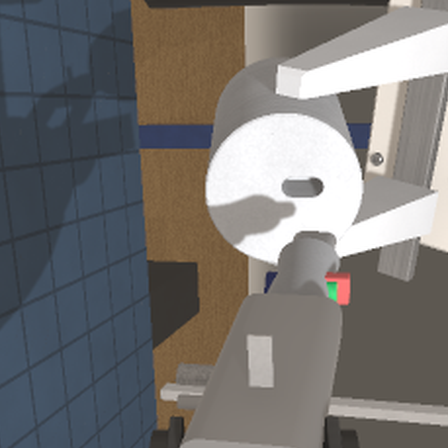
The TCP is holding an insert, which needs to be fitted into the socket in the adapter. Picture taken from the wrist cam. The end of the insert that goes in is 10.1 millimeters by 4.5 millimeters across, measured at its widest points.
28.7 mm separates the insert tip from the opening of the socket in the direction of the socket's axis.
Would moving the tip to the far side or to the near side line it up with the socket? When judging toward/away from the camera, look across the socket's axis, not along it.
Near side
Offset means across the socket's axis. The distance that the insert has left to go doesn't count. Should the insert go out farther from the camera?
No
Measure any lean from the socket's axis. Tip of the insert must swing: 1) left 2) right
1
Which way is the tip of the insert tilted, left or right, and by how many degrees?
Right, 10 degrees
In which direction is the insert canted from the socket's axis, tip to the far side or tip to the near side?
Far side
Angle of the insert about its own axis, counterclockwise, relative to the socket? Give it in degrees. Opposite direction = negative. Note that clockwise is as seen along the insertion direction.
3
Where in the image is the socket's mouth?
(302, 187)
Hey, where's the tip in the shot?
(315, 239)
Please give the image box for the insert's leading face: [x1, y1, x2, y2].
[295, 230, 335, 248]
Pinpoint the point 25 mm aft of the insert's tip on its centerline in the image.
(301, 287)
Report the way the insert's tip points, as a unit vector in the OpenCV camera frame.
[0.19, -0.54, 0.82]
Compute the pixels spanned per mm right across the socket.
3.8
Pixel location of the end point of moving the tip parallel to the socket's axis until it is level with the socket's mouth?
(307, 190)
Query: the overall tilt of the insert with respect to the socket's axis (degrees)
11
